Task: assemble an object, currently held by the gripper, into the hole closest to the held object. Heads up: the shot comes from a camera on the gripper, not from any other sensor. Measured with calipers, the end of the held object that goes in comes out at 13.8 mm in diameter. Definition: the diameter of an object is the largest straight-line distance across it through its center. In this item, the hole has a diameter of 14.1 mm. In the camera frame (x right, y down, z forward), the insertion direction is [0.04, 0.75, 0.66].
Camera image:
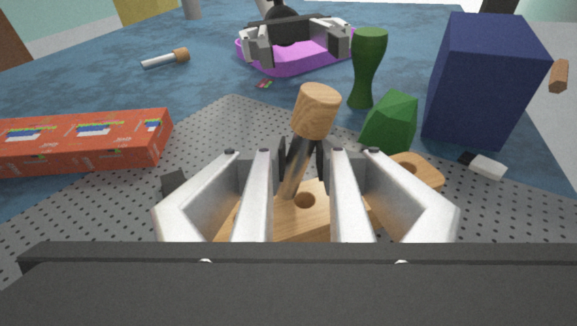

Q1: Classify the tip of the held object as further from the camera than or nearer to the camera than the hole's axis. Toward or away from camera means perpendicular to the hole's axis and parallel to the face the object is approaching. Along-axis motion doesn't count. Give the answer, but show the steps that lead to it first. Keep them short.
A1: Tip at (285, 192), hole at (304, 199)
Gap along the axis ≈ 3.5 mm
Pushed straight in, it lands at (285, 195)
Its miss has a component of 4.5 px further from the camera
Scale that way ≈ 1.13 px/mm
Offset = 4.5 / 1.13 = 4.0 mm
So: further
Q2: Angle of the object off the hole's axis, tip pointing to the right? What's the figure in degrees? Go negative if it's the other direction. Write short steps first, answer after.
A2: Tip at (285, 192)
50 mm back along its center line: (307, 131)
If it were straight, that would be at (281, 129)
The difference has a component of 25.8 px to the right
At about 1.83 px/mm, that's 25.8 / 1.83 = 14.1 mm
Its top leans asin(14.1 / 50) = 16° that way, so its tip points to the left
So: -16
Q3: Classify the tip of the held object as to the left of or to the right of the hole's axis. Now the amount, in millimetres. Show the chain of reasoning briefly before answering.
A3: Tip at (285, 192), hole at (304, 199)
Gap along the axis ≈ 3.5 mm
Pushed straight in, it lands at (285, 195)
Its miss has a component of 18.5 px to the left
Scale that way ≈ 1.5 px/mm
Offset = 18.5 / 1.5 = 12.3 mm
So: 12.3 mm left
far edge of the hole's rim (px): (304, 192)
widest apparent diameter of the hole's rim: 21 px
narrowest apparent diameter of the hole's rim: 16 px
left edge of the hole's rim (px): (293, 200)
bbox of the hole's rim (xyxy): [293, 192, 315, 208]
